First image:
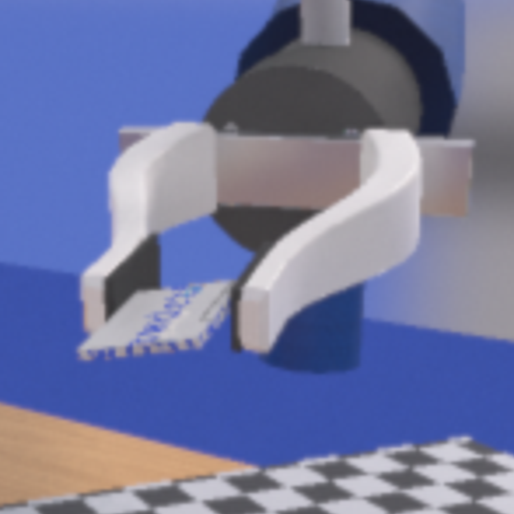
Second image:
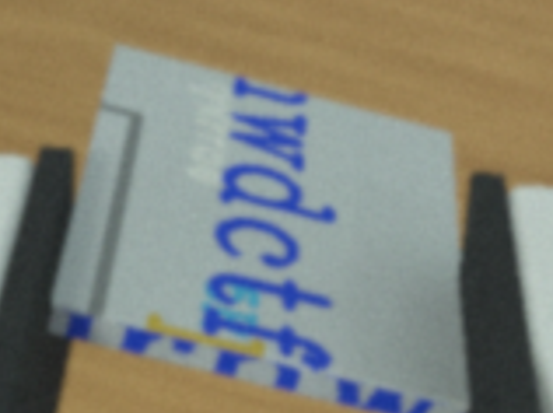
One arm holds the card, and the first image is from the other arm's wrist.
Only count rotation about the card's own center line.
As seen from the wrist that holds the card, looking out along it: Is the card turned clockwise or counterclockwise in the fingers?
clockwise
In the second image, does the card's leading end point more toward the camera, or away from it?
away
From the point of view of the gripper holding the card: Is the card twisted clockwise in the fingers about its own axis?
yes
